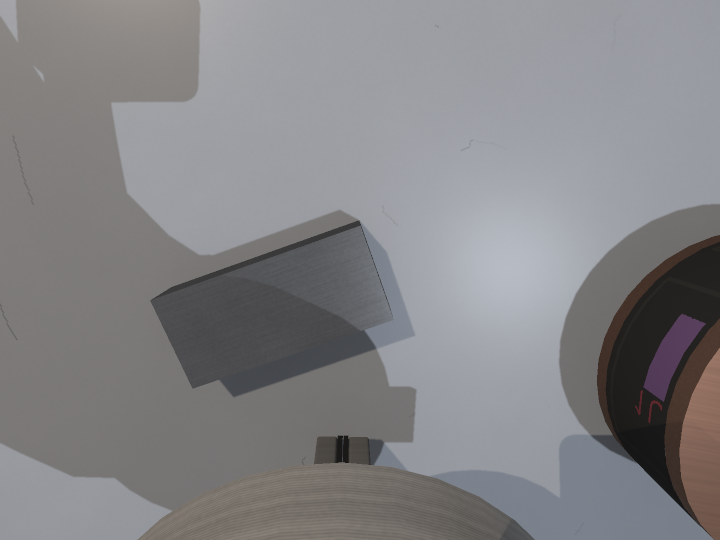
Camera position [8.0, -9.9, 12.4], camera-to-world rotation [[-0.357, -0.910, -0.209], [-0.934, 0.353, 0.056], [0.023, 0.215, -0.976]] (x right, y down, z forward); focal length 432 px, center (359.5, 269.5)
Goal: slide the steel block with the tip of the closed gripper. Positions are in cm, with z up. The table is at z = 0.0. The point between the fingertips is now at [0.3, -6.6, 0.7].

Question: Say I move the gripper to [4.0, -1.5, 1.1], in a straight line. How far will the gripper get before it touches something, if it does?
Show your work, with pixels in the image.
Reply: Path of the gripper's tip: [342, 456] to [125, 416]
Height above the table: 0.7 cm to 1.1 cm
Nothing is in the way.
Answer: All the way
